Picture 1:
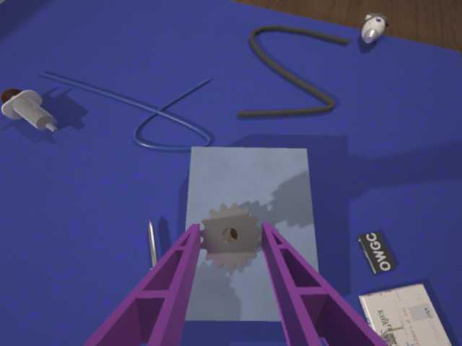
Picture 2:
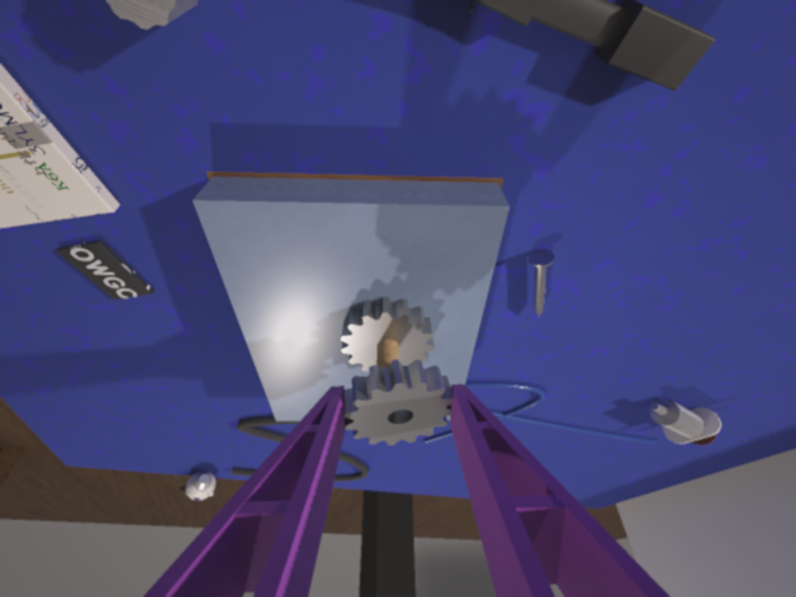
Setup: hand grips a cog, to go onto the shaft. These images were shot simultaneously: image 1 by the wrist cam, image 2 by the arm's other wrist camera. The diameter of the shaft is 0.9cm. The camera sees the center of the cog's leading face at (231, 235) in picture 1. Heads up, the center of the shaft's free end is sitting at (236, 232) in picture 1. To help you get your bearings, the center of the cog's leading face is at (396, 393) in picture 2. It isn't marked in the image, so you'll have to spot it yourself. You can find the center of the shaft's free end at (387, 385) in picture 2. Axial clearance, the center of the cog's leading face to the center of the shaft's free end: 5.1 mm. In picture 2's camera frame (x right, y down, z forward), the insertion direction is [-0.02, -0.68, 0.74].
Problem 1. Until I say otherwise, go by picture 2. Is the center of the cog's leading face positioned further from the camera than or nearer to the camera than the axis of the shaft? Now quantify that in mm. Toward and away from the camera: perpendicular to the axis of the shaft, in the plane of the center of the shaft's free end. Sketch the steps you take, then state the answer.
Leading end at (396, 393), shaft at (387, 385)
Gap along the axis ≈ 5.1 mm
Pushed straight on, it lands at (396, 382)
Its miss has a component of 3.2 px nearer to the camera
Scale that way ≈ 1.57 px/mm
Offset = 3.2 / 1.57 = 2.0 mm
Final answer: Nearer, 2.0 mm

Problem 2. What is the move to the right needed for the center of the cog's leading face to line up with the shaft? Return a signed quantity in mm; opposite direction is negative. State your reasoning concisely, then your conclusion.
Leading end at (396, 393), shaft at (387, 385)
Gap along the axis ≈ 5.1 mm
Pushed straight on, it lands at (396, 382)
Its miss has a component of 9.2 px to the right
Scale that way ≈ 2.64 px/mm
Offset = 9.2 / 2.64 = 3.5 mm
Final answer: -3.5
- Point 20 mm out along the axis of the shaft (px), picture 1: (237, 231)
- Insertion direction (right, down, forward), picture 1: [-0.02, 0.29, 0.96]
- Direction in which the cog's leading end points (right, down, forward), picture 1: [0.11, 0.28, 0.95]
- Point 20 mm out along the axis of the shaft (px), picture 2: (387, 434)
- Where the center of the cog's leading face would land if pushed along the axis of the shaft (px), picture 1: (231, 235)
